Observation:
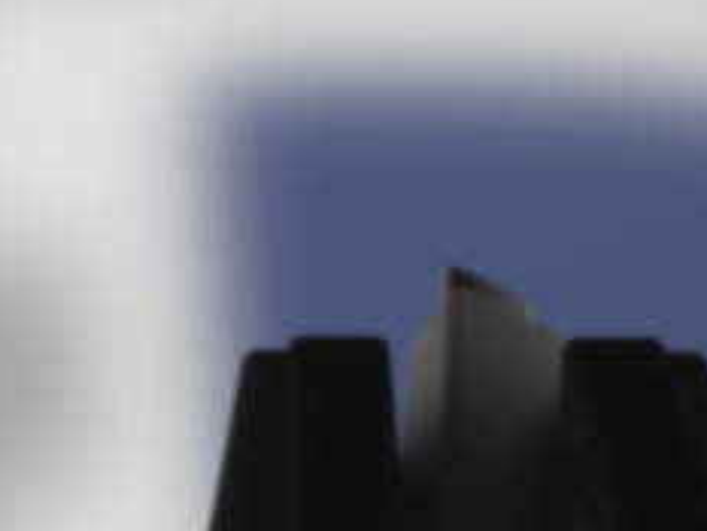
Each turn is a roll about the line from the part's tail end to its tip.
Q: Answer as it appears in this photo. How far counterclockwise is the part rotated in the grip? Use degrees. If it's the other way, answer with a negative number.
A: -26
